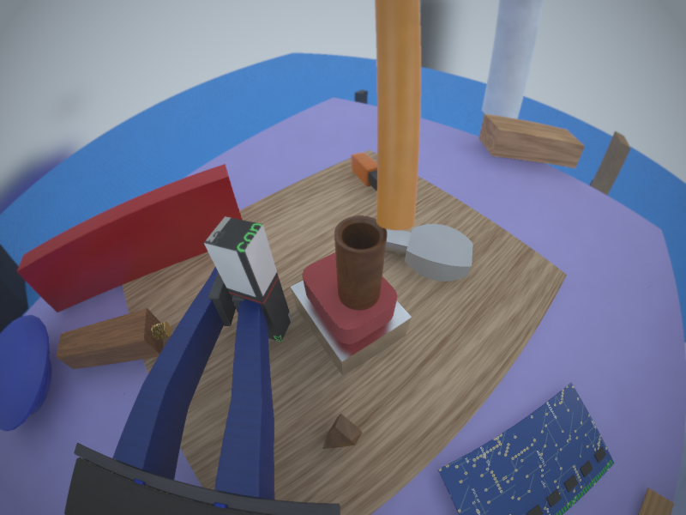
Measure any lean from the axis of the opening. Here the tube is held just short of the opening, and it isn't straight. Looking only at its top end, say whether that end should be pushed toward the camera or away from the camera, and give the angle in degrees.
Toward the camera, 17°

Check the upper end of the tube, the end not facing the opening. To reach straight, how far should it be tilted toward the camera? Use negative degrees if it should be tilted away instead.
17°

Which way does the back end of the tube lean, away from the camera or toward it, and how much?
Away from the camera, 17 degrees.

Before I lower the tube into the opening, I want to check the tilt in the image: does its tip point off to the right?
Yes

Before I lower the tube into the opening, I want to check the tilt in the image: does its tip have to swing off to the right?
No

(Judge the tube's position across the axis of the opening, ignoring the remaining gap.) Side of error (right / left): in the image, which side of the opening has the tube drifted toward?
Right

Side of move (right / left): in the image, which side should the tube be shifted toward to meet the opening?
Left

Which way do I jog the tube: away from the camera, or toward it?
toward
